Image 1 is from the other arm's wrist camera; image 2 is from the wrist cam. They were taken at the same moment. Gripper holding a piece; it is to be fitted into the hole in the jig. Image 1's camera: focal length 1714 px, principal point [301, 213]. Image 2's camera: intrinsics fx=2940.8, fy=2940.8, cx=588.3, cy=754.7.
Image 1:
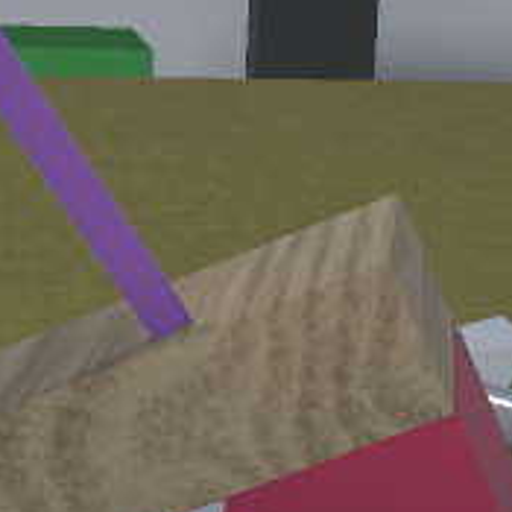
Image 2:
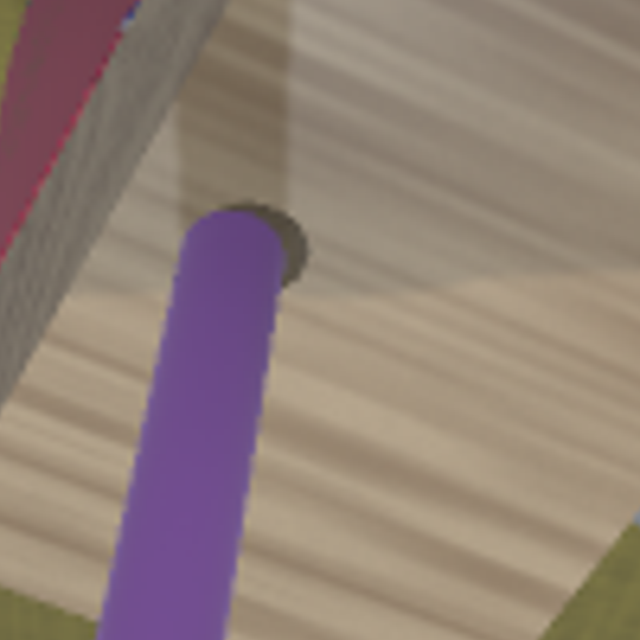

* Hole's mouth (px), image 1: [170, 330]
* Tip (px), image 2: [232, 257]
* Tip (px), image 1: [171, 326]
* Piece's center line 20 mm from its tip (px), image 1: [104, 227]
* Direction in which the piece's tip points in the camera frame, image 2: [-0.01, -0.61, 0.79]
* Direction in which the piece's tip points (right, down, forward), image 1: [0.52, 0.82, 0.26]
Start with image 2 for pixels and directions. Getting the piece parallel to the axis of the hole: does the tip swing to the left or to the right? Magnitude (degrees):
2° left
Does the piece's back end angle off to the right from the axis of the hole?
No
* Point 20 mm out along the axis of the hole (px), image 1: [120, 221]
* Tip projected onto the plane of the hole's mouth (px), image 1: [173, 330]
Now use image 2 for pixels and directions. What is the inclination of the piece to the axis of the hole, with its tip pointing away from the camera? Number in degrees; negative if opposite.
9
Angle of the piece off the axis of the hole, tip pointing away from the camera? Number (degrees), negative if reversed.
9
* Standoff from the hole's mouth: 1 mm
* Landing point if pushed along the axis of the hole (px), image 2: [233, 250]
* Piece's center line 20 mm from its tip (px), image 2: [205, 402]
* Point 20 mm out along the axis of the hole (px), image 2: [235, 435]
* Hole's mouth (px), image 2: [251, 249]
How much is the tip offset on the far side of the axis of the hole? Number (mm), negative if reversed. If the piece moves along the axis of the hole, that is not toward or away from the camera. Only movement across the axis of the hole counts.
0
